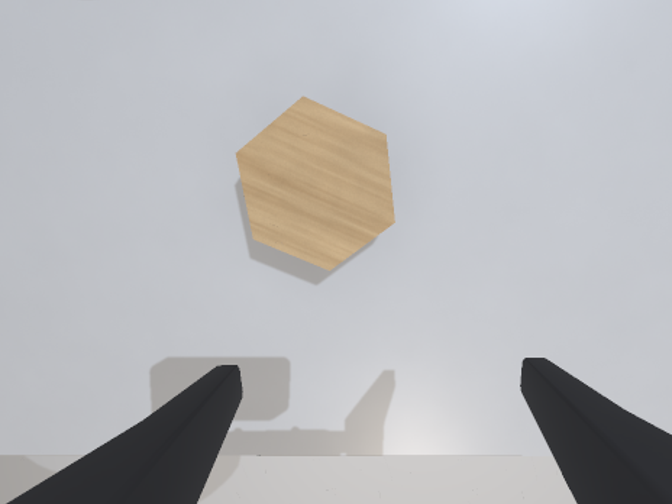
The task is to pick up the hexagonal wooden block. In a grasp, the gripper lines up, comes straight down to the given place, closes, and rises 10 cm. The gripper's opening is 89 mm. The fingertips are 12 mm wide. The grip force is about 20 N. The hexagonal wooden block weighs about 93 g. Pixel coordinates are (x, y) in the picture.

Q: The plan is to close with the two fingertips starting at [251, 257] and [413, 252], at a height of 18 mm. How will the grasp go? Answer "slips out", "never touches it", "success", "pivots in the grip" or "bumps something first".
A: slips out
